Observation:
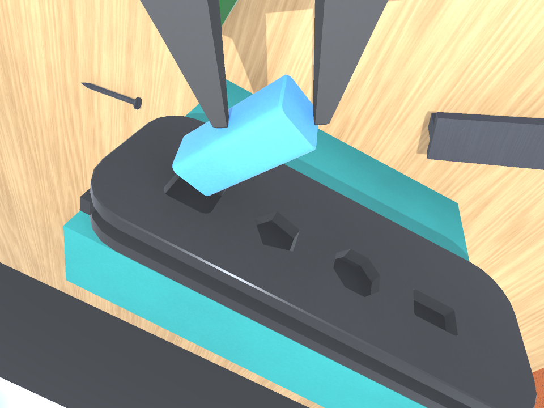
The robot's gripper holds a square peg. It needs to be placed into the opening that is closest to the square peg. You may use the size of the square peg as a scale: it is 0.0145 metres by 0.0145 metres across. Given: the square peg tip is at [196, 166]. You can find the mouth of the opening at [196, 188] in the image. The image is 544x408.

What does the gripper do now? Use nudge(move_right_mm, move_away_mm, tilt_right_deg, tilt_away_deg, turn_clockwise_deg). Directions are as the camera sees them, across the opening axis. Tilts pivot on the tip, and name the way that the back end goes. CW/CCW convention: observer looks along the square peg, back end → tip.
nudge(1.9, -3.2, -31, 11, 16)
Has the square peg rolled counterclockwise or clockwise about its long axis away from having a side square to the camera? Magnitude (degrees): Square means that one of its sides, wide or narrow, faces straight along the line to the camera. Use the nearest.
32° counterclockwise
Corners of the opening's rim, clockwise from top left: [185, 163], [228, 185], [208, 216], [160, 191]
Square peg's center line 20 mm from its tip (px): [247, 139]
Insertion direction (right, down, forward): [-0.37, 0.65, 0.66]
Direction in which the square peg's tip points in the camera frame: [-0.78, 0.28, 0.56]
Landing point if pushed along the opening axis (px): [192, 179]
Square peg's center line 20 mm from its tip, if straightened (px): [214, 108]
